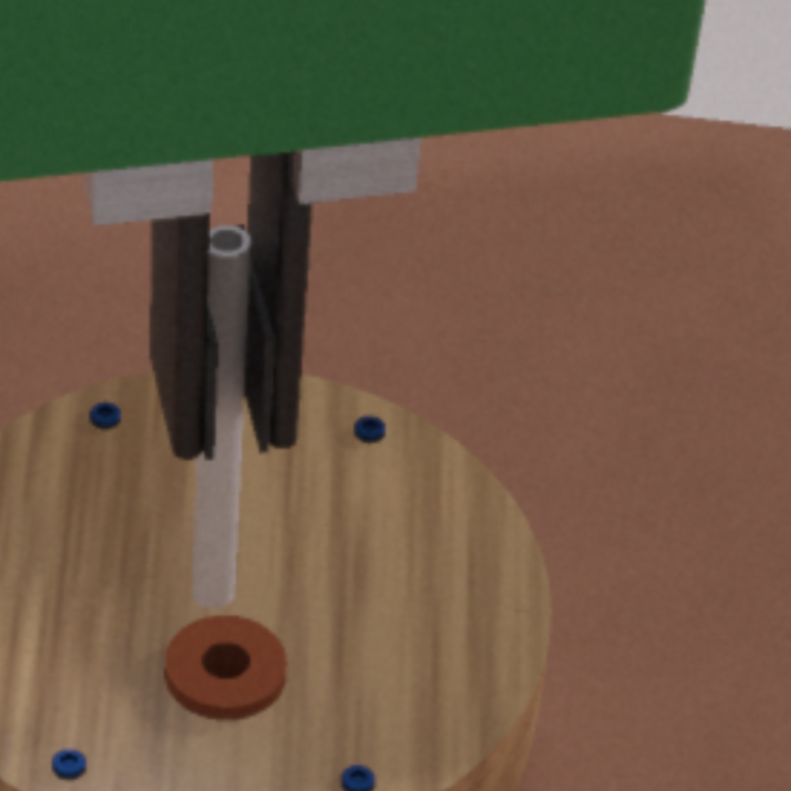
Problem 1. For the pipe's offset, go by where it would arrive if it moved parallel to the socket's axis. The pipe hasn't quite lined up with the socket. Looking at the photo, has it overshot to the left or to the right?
It has overshot to the left.
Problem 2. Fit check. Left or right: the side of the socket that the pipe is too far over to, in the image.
Left
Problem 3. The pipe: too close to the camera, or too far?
Too far
